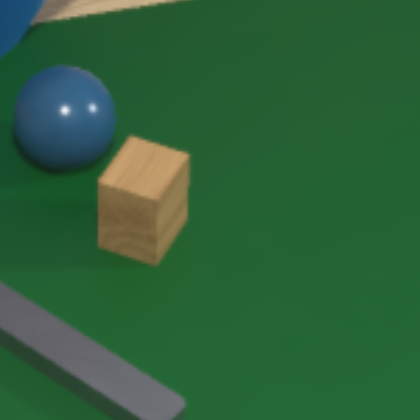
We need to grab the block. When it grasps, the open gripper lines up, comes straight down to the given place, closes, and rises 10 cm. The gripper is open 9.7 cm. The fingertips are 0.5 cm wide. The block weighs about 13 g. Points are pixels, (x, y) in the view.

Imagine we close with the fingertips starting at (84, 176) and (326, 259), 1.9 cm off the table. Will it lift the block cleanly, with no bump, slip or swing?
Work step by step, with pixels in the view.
Way in: clear.
The fingers overlap it by 1.3 cm from their tips.
Width at the pads: 2.3 cm
Once gripped, the pads press on it head-on.
Weight: about 13 g
Center of mass: (143, 201), 0.1 cm horizontally from the middle of where it's gripped
The pads can hold that.
Answer: Yes.
